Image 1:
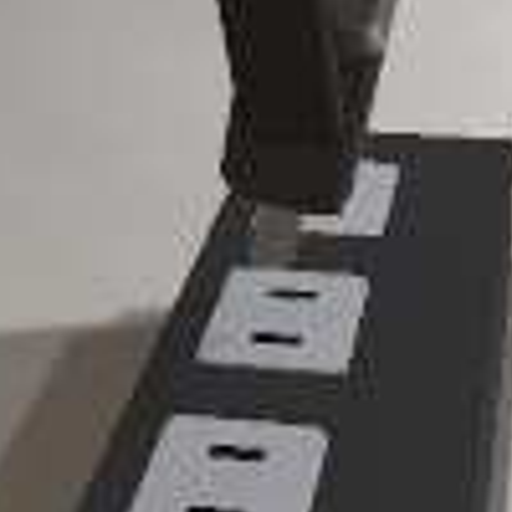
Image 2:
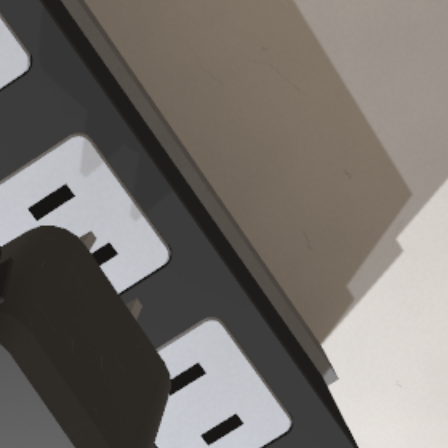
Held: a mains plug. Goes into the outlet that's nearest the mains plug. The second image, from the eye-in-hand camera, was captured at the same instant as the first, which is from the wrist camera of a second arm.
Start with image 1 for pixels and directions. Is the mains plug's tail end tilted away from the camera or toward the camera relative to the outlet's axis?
toward

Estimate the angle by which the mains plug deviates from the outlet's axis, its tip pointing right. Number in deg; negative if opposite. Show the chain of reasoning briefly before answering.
Tip at (277, 237)
10 mm back along its center line: (287, 187)
If it were straight, that would be at (276, 177)
The difference has a component of 11.4 px right
At about 6.79 px/mm, that's 11.4 / 6.79 = 1.7 mm
Its tail end leans asin(1.7 / 10) = 10° that way, so its tip points left
=> -10

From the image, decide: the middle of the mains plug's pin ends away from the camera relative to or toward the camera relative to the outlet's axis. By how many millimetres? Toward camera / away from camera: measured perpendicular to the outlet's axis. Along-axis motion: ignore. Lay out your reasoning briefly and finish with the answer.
Image 1: tip at (277, 237), outlet at (284, 316)
Image 2: tip at (100, 276), outlet at (73, 231)
Let g be the gap along the axis, d the offset away from image 1's camera, and s the offset to the right in image 1
s ≈ -0.7 mm
In image 1 it looks 11.8 mm out along the axis: 0.85 g + 0.52 d = 11.8
In image 2 it looks 3.2 mm across the axis (right is positive): 0.61 d - 0.79 s = 3.2
Solving: g = 11.2 mm, d = 4.3 mm
=> away, 4.3 mm
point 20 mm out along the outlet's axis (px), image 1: (281, 198)
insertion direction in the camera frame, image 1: [0.03, 0.91, 0.41]
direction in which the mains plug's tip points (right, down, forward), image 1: [-0.14, 0.77, 0.62]
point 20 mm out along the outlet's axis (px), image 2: (81, 289)
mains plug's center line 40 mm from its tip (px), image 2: (30, 409)
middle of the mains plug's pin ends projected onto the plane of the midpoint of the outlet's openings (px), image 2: (95, 245)
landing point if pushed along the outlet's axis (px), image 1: (279, 301)

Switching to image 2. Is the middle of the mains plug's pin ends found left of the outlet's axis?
no

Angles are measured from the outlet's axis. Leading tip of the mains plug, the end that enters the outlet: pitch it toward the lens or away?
Toward the lens

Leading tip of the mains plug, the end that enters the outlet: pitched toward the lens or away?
Away
